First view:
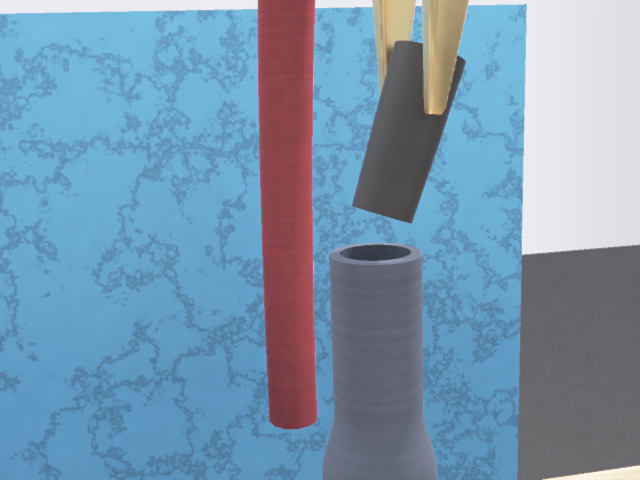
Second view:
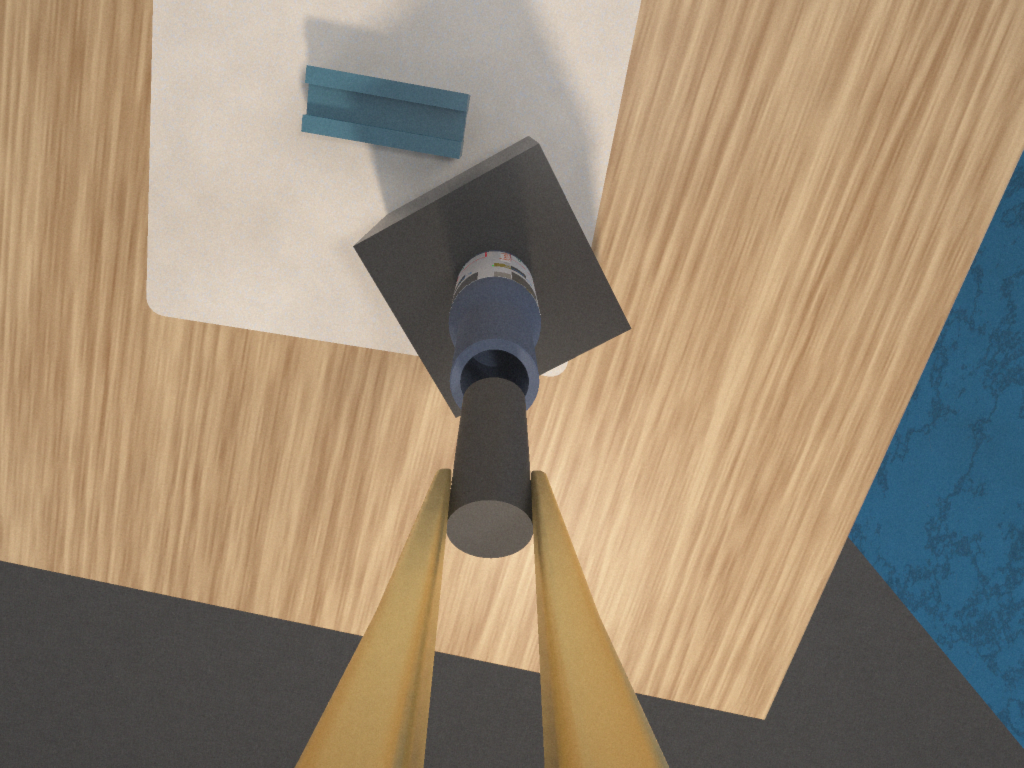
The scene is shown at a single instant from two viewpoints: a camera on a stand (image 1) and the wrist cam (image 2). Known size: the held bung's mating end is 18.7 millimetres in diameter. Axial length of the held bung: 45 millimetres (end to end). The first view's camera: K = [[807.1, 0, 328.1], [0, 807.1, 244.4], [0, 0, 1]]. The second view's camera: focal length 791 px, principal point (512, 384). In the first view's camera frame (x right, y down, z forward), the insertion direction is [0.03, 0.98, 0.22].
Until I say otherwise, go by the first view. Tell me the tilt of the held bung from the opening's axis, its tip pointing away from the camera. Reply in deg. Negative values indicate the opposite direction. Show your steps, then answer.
If it were straight, the held bung would be seen about 80° from end-on
It's seen about 89° from end-on
Its rear end leans 89 - 80 = 9° away from the camera, so its tip points towards the camera
Answer: -9
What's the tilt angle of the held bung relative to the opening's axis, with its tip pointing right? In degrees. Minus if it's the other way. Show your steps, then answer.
Tip at (381, 214)
30 mm back along its center line: (413, 107)
If it were straight, that would be at (379, 102)
The difference has a component of 34.4 px right
At about 3.77 px/mm, that's 34.4 / 3.77 = 9.1 mm
Its rear end leans asin(9.1 / 30) = 18° that way, so its tip points left
Answer: -18
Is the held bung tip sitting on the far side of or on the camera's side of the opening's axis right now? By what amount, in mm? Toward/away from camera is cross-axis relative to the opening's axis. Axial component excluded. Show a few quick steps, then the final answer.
The first view: tip at (381, 214), opening at (375, 252)
The second view: tip at (494, 402), opening at (494, 382)
Let g be the gap along the axis, d the offset away from the first view's camera, and s the offset to the right in the first view
s ≈ 1.9 mm
In the first view it looks 10.2 mm out along the axis: 0.97 g + 0.23 d = 10.2
In the second view it looks -0.1 mm across the axis (right is positive): 0.87 d - 0.49 s = -0.1
Solving: g = 10.3 mm, d = 1.0 mm
Answer: far side, 1.0 mm
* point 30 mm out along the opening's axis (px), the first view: (373, 142)
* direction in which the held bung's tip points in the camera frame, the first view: [-0.28, 0.96, 0.07]
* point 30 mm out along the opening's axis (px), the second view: (494, 421)
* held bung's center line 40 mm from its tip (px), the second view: (490, 512)
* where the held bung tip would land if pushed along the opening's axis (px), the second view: (494, 389)
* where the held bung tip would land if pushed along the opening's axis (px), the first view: (382, 251)
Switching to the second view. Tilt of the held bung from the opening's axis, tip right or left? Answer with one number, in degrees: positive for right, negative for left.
+1
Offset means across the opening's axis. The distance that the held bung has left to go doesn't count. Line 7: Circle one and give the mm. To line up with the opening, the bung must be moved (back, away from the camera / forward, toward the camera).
Forward, toward the camera, 2.2 mm
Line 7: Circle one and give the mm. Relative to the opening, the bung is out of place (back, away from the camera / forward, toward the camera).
Back, away from the camera, 2.2 mm
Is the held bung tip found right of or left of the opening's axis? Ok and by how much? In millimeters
left, 0.1 mm
